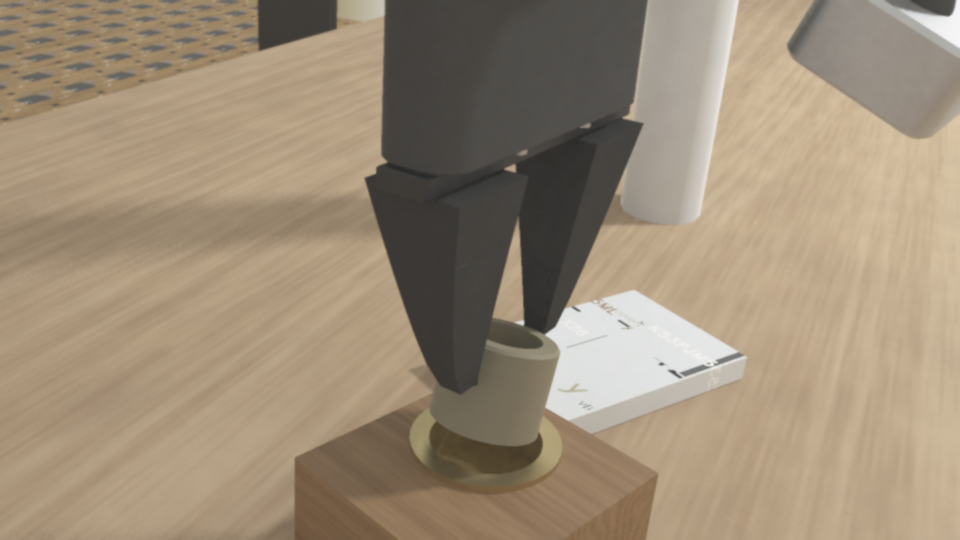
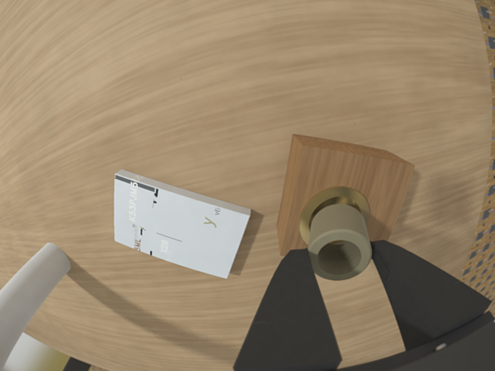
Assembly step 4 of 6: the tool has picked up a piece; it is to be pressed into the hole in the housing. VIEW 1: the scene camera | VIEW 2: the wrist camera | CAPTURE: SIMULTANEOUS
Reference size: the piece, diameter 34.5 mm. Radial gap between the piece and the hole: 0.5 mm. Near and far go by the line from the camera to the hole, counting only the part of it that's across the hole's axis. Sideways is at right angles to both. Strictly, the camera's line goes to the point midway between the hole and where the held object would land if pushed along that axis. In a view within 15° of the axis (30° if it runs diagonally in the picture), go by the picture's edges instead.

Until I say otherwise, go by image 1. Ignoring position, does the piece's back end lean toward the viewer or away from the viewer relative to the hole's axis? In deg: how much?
away, 13°
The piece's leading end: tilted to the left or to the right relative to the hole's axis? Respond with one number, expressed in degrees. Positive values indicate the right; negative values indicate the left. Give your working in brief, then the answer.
Leading end at (483, 420)
20 mm back along its center line: (499, 360)
If it were straight, that would be at (488, 364)
The difference has a component of 10.1 px to the right
At about 3.31 px/mm, that's 10.1 / 3.31 = 3.1 mm
Its back end leans asin(3.1 / 20) = 9° that way, so its leading end points to the left
Answer: -9
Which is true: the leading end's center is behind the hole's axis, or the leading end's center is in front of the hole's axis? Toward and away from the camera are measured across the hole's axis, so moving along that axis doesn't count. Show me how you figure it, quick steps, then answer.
Image 1: leading end at (483, 420), hole at (486, 438)
Image 2: leading end at (338, 229), hole at (335, 221)
Let g be the gap along the axis, d the offset away from image 1's camera, and s the offset to the right in image 1
s ≈ -1.3 mm
In image 1 it looks 5.4 mm out along the axis: 0.82 g + 0.57 d = 5.4
In image 2 it looks -0.9 mm across the axis (right is positive): -1.0 d = -0.9
Solving: g = 6.0 mm, d = 0.9 mm
Answer: behind
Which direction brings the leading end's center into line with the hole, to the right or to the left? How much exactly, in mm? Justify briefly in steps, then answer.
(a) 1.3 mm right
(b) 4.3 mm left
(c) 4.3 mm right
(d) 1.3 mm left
Leading end at (483, 420), hole at (486, 438)
Gap along the axis ≈ 6.0 mm
Pushed straight in, it lands at (482, 436)
Its miss has a component of 4.2 px to the left
Scale that way ≈ 3.21 px/mm
Offset = 4.2 / 3.21 = 1.3 mm
Answer: a
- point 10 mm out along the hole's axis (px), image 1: (488, 411)
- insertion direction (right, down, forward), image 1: [-0.08, 0.90, 0.43]
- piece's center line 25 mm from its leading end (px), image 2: (339, 254)
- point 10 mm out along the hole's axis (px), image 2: (340, 230)
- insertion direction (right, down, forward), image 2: [0.05, -0.37, 0.93]
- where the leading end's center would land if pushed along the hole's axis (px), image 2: (335, 224)
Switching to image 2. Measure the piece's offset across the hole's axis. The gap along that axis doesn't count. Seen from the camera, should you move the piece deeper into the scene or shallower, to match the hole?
Shallower
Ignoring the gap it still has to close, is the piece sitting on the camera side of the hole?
No
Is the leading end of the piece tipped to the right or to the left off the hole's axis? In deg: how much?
right, 13°
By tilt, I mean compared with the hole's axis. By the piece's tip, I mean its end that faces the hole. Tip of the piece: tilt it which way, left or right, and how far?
13° to the left
